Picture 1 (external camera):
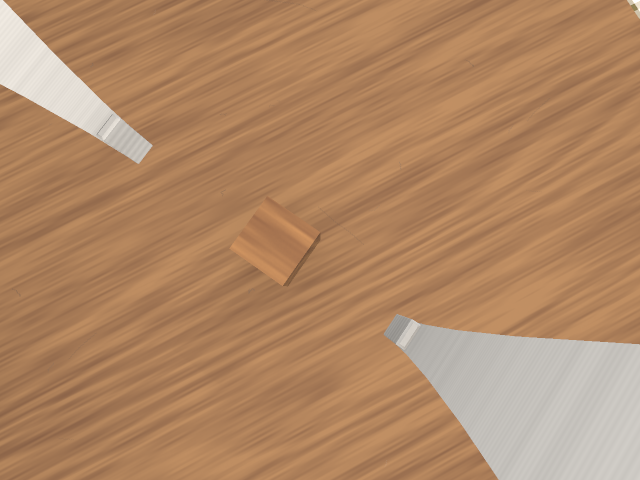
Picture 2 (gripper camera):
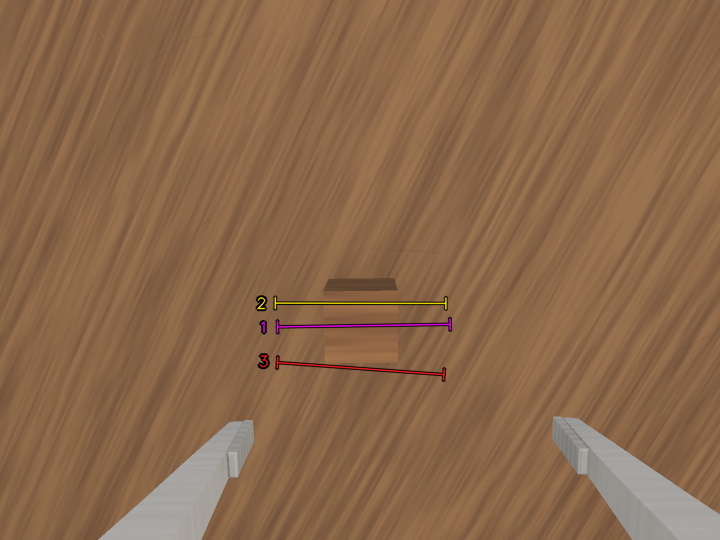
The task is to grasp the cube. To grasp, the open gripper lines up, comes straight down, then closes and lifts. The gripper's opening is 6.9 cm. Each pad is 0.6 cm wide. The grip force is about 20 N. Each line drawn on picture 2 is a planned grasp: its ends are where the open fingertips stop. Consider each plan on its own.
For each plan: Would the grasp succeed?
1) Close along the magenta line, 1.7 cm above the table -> Yes
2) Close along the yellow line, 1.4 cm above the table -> Yes
